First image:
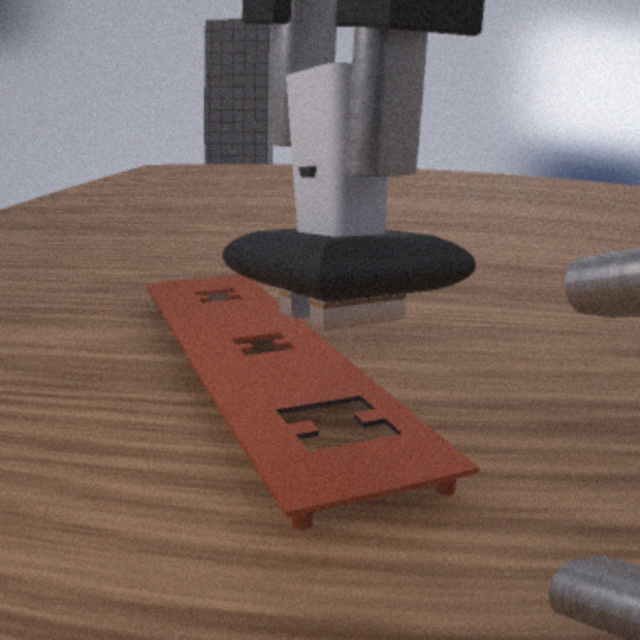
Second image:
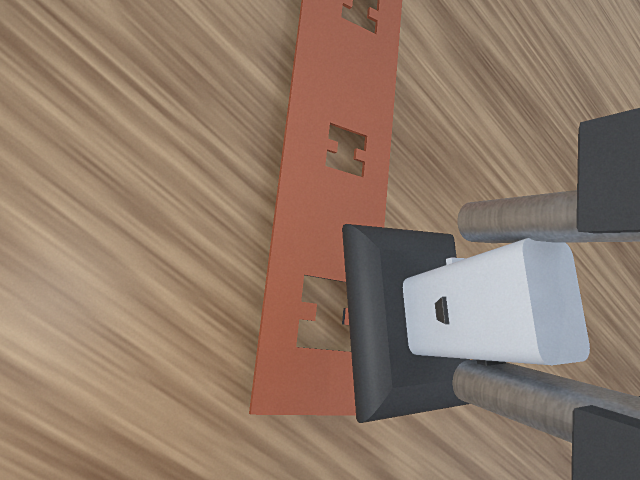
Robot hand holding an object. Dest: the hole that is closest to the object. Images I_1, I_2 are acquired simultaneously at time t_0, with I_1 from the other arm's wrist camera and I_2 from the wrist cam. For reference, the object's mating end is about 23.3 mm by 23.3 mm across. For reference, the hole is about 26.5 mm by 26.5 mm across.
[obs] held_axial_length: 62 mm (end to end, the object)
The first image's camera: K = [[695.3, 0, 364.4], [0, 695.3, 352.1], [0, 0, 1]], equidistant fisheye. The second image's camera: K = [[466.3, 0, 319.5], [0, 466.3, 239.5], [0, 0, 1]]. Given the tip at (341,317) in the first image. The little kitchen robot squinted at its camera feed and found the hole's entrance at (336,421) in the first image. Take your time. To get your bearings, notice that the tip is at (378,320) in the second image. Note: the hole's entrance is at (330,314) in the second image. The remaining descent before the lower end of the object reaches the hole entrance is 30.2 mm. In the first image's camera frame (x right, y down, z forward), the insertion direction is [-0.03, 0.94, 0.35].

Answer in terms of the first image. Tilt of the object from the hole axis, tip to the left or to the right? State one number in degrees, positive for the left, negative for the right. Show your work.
Tip at (341,317)
50 mm back along its center line: (339,118)
If it were straight, that would be at (345,118)
The difference has a component of 6.2 px to the left
At about 4.13 px/mm, that's 6.2 / 4.13 = 1.5 mm
Its rear end leans asin(1.5 / 50) = 2° that way, so its tip points to the right
=> -2
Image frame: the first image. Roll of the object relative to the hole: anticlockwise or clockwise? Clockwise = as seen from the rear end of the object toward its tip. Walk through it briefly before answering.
Across its tip, its midline runs from (302,322) to (377,312)
Matched to the hole, that would run from (300,321) to (379,313)
So it's rolled about 7° anticlockwise
=> Anticlockwise
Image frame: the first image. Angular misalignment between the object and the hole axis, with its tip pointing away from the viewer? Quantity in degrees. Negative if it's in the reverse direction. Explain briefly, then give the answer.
If it were straight, the object would be seen about 72° from end-on
It's seen about 78° from end-on
Its rear end leans 78 - 72 = 6° away from the viewer, so its tip points toward the viewer
=> -6
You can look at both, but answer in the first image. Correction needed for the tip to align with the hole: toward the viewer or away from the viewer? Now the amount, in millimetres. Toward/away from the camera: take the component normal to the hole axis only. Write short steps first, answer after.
The first image: tip at (341,317), hole at (336,421)
The second image: tip at (378,320), hole at (330,314)
Let g be the gap along the axis, d the offset away from the first image's camera, and s the offset to the right in the first image
s ≈ 0.6 mm
In the first image it looks 26.4 mm out along the axis: 0.9 g + 0.44 d = 26.4
In the second image it looks 1.5 mm across the axis (down is positive): -0.88 d + 0.47 s = 1.5
Solving: g = 30.0 mm, d = -1.4 mm
=> Away, 1.4 mm
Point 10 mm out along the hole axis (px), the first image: (337,387)
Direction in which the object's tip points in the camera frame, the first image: [0.00, 0.97, 0.25]
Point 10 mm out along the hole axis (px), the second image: (345,314)
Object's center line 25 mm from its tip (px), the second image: (433,314)
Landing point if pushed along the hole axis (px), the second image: (330,318)
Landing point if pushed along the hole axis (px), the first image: (339,423)
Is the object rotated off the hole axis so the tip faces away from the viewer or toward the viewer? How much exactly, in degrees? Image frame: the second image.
Toward, 1°
